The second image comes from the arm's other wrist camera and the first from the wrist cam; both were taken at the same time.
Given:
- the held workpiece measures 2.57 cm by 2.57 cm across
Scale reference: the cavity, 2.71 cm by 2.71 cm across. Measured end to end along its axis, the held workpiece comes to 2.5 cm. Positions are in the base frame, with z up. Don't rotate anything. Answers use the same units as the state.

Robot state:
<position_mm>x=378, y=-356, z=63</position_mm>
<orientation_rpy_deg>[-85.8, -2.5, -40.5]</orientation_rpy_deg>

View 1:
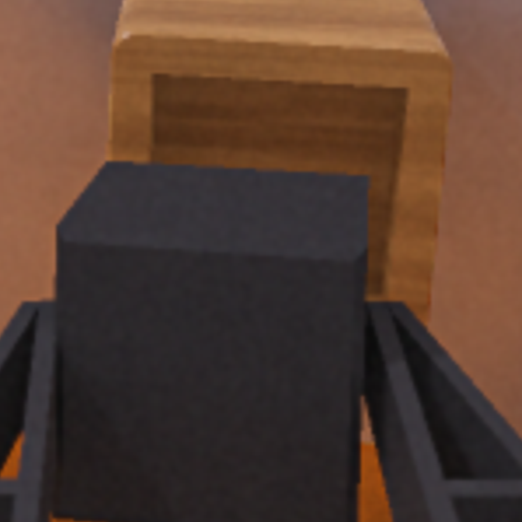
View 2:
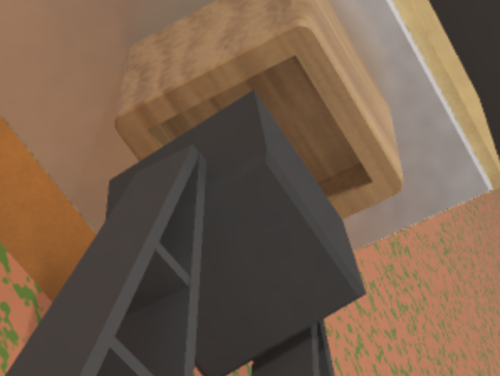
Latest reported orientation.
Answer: [-85.8, -2.5, -40.5]
